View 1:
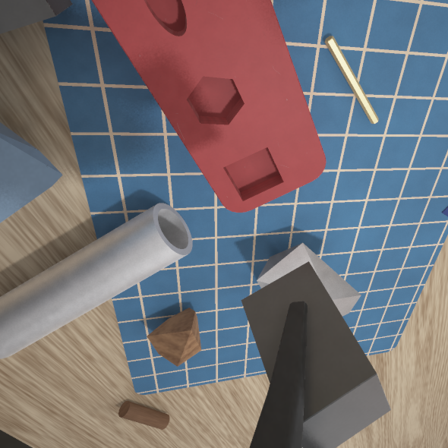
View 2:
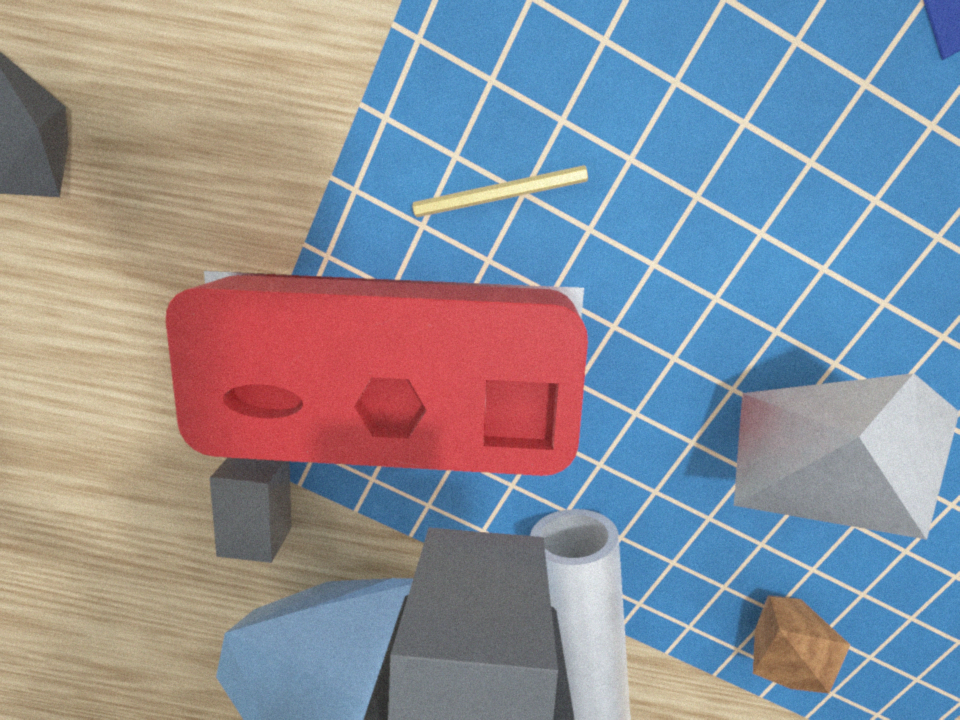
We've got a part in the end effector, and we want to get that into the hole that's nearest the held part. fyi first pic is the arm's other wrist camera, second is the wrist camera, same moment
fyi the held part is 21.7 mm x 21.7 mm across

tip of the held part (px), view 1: [287, 300]
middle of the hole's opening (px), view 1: [254, 175]
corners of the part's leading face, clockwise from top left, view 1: [240, 299], [308, 260], [327, 301], [267, 336]
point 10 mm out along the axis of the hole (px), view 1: [259, 186]
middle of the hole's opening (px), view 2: [520, 415]
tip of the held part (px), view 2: [482, 584]
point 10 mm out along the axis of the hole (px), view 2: [520, 427]
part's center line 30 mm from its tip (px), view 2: [471, 701]
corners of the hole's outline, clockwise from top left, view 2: [486, 379], [558, 383], [553, 450], [483, 446]
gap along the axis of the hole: 80.0 mm
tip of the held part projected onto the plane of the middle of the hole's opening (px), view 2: [495, 424]
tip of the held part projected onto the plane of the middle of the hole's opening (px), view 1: [241, 166]

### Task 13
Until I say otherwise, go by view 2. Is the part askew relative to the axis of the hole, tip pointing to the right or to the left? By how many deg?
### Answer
0 deg

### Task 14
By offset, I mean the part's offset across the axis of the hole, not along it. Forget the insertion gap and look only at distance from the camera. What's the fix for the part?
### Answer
Move it toward the camera.

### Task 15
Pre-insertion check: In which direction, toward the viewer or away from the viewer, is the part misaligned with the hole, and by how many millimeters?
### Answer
Away from the viewer, 3.2 mm

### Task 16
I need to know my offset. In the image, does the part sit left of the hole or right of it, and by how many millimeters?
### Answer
Left of it, 7.9 mm

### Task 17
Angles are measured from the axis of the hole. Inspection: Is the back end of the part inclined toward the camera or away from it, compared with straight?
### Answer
The back end is inclined 6° toward the camera.

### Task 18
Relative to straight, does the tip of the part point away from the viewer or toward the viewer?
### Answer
away

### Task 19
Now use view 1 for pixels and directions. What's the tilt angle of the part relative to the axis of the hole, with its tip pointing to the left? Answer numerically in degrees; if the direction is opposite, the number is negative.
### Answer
6

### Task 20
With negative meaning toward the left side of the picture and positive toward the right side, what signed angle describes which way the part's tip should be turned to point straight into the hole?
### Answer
+6°
